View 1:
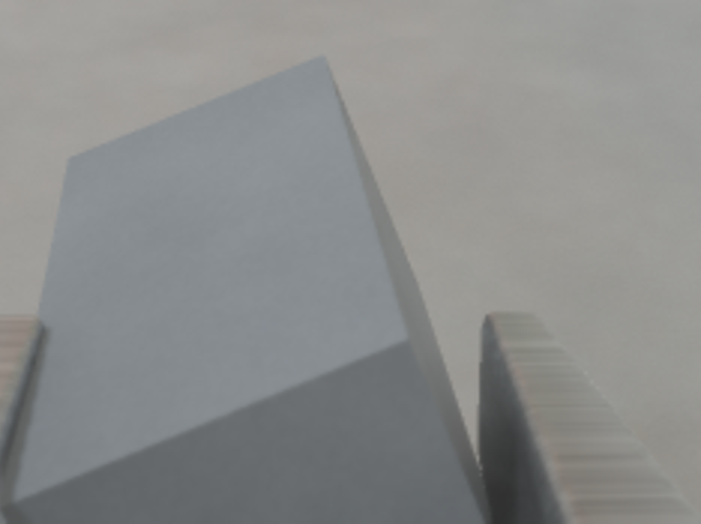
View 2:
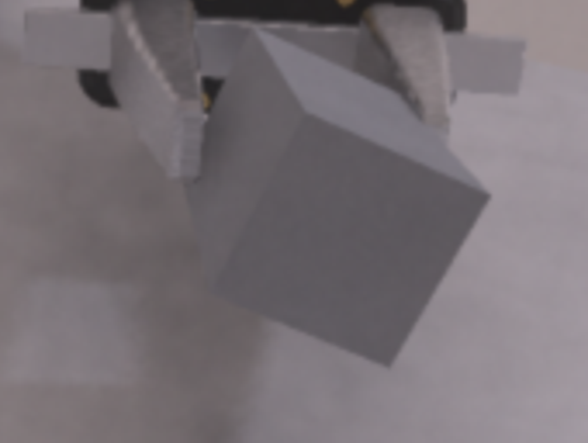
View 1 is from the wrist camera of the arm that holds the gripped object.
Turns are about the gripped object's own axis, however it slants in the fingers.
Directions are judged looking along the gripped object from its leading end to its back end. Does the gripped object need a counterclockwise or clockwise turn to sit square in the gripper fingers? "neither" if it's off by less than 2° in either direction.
counterclockwise
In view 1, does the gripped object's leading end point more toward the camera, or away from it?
away
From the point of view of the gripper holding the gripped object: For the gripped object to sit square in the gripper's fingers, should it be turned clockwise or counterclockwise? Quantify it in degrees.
clockwise, 22°
